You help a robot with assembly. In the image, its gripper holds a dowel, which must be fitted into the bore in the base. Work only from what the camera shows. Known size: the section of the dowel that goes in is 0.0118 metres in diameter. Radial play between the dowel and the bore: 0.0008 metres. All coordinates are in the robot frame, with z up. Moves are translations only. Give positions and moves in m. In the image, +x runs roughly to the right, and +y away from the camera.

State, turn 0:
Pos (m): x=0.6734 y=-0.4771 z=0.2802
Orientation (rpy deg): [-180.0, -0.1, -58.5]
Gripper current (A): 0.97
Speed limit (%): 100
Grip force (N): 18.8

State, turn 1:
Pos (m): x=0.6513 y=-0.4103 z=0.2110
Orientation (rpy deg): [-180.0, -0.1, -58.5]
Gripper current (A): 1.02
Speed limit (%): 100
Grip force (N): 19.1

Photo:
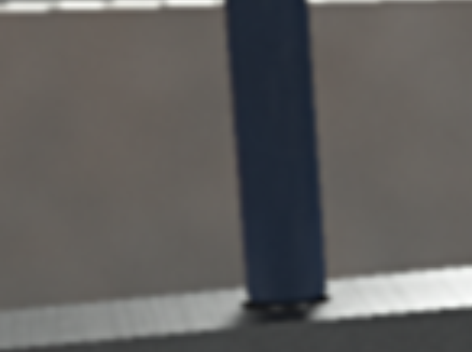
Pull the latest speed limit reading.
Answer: 100%
